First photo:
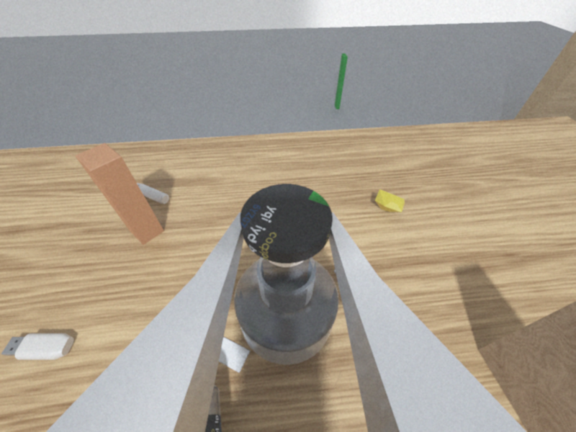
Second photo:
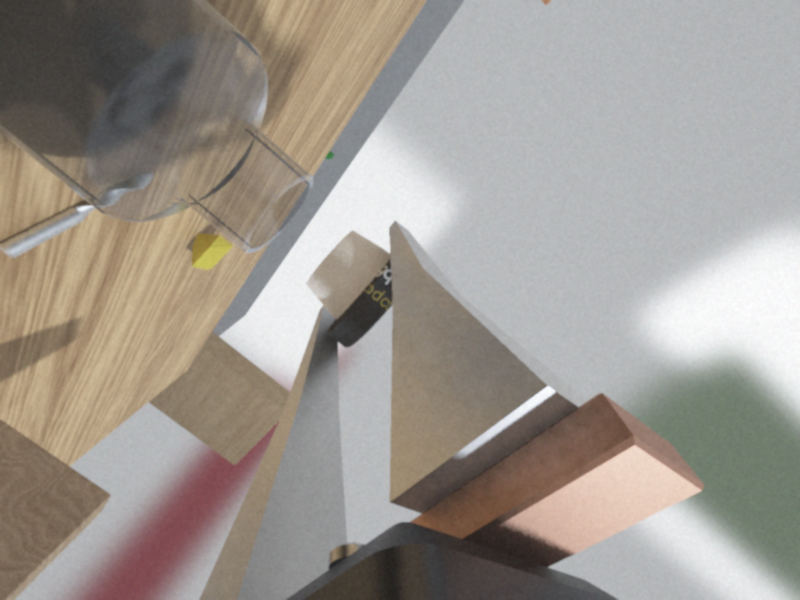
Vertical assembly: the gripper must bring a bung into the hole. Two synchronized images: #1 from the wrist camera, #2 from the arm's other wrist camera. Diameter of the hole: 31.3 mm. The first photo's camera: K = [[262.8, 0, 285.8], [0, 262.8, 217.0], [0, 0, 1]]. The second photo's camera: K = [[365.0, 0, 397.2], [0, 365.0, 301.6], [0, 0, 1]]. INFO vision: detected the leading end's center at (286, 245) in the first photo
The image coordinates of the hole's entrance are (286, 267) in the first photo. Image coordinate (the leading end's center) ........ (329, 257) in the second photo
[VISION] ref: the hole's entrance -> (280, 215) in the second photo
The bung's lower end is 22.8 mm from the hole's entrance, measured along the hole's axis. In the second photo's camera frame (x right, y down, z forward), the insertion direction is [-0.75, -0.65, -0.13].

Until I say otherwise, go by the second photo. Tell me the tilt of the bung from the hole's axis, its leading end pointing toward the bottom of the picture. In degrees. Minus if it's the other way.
0
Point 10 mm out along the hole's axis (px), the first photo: (286, 258)
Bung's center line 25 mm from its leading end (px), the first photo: (286, 215)
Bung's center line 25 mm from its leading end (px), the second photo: (381, 301)
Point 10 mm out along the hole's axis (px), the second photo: (302, 234)
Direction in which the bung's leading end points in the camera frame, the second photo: [-0.75, -0.65, -0.13]
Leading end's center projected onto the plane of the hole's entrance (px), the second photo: (280, 215)
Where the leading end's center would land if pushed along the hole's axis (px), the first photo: (286, 267)
